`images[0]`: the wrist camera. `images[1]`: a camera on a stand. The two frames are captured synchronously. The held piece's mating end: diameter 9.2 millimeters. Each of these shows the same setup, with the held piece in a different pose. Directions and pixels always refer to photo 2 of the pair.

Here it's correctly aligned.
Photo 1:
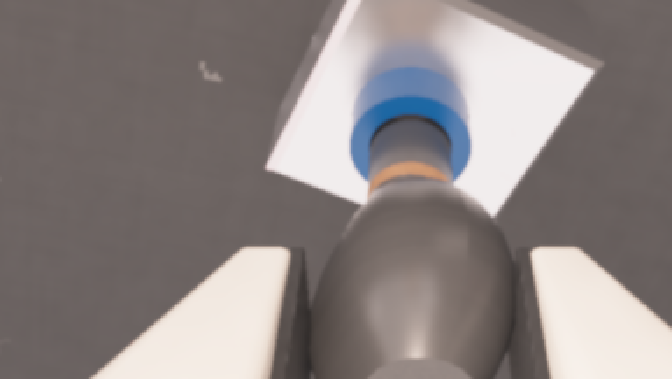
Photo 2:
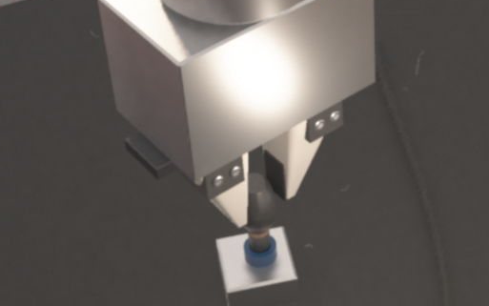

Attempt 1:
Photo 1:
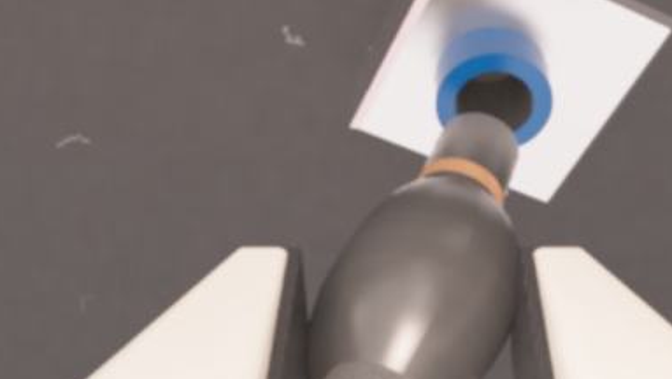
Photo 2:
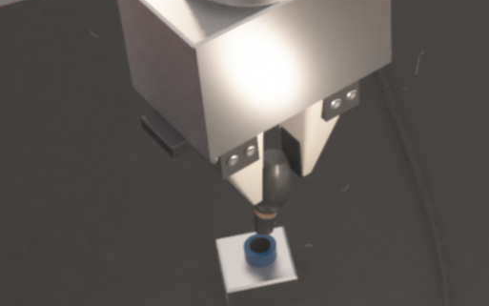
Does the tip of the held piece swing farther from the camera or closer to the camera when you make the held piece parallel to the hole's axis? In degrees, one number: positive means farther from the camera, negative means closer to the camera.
11
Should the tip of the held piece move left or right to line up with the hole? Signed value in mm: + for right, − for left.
-1.9
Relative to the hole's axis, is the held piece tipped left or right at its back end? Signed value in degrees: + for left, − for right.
-12
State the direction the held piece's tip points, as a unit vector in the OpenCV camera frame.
[-0.19, 0.89, 0.41]

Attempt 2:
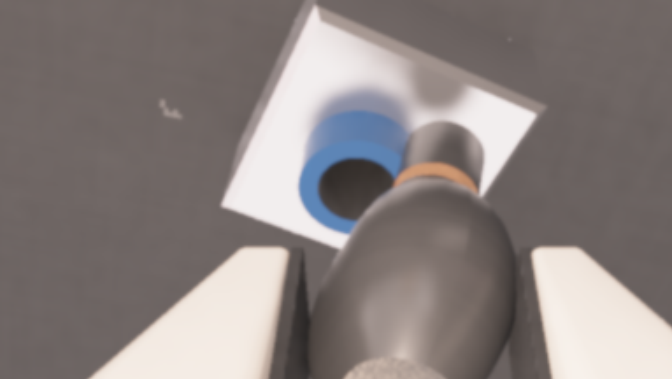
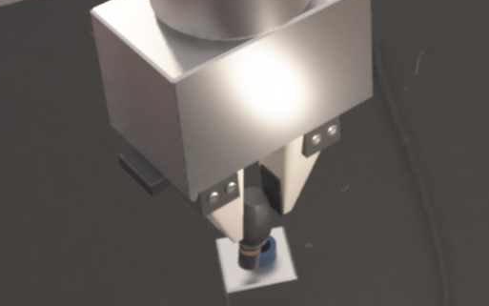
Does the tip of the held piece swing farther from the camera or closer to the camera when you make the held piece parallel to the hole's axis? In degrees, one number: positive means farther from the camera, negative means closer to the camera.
5
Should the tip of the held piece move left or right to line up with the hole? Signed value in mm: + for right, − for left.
5.5
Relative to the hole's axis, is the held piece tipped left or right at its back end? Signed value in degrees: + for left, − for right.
-7
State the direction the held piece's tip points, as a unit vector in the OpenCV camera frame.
[-0.12, 0.85, 0.51]
